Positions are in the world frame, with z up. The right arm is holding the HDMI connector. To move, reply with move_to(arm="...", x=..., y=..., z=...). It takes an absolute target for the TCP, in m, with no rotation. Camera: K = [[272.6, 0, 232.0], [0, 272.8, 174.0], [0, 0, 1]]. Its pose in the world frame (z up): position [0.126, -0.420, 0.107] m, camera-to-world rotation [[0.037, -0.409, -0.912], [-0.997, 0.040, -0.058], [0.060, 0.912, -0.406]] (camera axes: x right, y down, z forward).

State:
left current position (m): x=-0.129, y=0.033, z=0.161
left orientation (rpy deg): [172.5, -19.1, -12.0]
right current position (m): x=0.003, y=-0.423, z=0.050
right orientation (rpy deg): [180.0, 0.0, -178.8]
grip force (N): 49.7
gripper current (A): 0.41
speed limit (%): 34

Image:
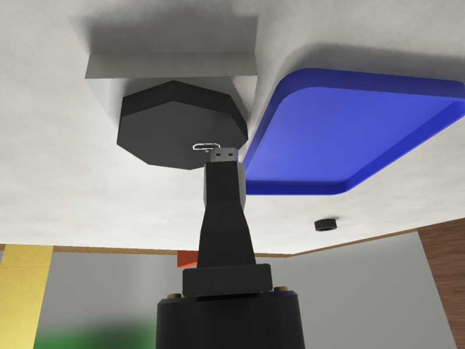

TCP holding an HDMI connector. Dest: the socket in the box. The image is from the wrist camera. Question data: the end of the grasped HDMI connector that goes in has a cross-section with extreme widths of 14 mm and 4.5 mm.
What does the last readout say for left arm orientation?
[172.5, -19.1, -12.0]
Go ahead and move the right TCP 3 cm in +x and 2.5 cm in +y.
move_to(arm="right", x=0.033, y=-0.398, z=0.050)
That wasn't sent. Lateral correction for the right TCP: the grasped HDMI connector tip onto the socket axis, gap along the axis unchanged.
move_to(arm="right", x=-0.012, y=-0.413, z=0.050)
